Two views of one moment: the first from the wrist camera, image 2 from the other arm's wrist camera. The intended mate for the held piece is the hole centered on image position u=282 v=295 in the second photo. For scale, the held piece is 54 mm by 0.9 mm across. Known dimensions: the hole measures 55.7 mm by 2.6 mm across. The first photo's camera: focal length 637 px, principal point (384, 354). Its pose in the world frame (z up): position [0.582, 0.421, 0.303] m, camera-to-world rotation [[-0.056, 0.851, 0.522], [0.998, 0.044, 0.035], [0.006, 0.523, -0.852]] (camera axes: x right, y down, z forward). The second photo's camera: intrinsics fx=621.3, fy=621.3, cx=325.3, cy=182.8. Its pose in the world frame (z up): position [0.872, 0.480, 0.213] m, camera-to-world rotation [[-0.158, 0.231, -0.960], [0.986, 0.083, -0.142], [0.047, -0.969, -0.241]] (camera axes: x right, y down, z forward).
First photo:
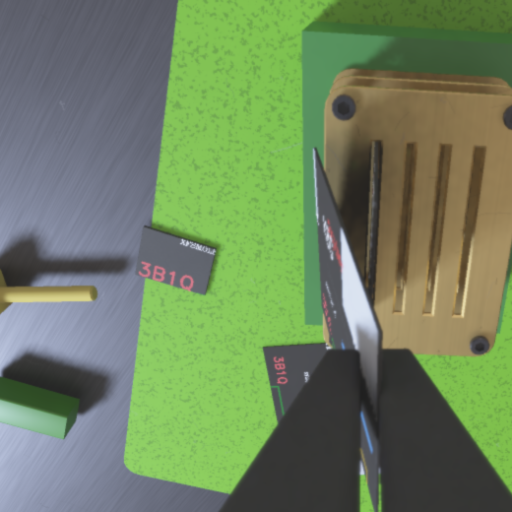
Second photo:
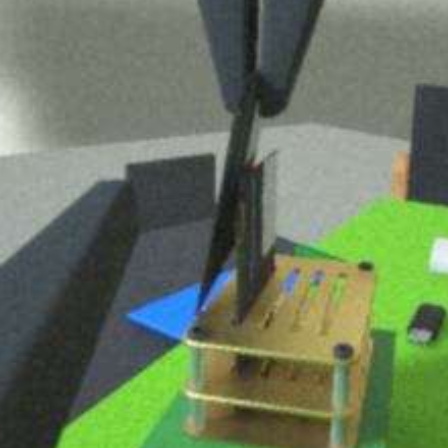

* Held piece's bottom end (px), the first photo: (319, 232)
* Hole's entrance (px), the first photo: (404, 234)
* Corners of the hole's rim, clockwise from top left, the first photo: (406, 143), (415, 144), (402, 313), (394, 312)
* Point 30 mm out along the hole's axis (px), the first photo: (407, 274)
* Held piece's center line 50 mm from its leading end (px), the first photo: (347, 331)
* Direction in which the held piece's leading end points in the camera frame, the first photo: [-0.22, -0.63, 0.75]
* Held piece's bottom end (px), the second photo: (217, 277)
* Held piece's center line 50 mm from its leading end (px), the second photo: (241, 162)
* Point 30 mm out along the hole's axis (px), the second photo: (284, 221)
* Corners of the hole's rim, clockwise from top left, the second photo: (293, 268), (299, 269), (267, 328), (260, 327)
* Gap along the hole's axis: 4.1 mm
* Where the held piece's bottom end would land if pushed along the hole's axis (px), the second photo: (217, 287)
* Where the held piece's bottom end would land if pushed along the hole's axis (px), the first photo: (320, 228)
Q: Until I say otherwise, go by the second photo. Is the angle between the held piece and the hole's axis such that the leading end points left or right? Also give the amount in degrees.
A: Left, 10 degrees
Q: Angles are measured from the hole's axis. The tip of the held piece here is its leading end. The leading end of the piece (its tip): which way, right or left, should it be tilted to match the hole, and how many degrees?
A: Right, 10°
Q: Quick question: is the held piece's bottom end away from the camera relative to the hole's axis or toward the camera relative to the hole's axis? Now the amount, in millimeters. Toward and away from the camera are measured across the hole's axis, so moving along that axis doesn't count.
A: Away, 7.7 mm
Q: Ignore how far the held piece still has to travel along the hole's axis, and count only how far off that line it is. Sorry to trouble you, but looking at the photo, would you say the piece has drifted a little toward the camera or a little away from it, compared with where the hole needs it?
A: away
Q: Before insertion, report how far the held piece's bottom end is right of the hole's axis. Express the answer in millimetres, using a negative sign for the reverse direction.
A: -25.3
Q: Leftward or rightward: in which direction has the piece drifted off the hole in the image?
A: Leftward
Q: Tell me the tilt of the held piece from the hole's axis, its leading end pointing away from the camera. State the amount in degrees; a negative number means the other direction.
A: 11
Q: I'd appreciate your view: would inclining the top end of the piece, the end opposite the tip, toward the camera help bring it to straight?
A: No
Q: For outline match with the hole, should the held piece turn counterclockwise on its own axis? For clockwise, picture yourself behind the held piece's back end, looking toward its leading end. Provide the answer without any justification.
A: No
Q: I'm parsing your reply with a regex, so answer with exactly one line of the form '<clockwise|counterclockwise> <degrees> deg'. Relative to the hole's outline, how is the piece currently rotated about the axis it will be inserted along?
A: counterclockwise 3 deg
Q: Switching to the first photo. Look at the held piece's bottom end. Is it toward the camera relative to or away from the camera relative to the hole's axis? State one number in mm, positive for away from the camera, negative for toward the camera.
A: -0.2
